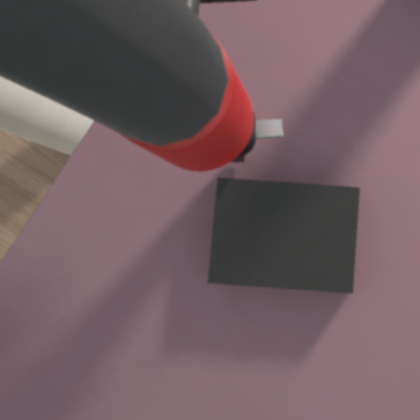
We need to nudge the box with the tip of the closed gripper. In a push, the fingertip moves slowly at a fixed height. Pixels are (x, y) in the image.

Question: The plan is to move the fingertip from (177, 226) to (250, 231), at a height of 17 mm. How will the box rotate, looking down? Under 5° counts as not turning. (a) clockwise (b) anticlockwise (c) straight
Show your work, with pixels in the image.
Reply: In the image, it goes mostly right.
The center of mass is at (286, 235).
The push's line passes through the center of mass.
Pushing right, through the center of mass, slides it with almost no turn.
Answer: c
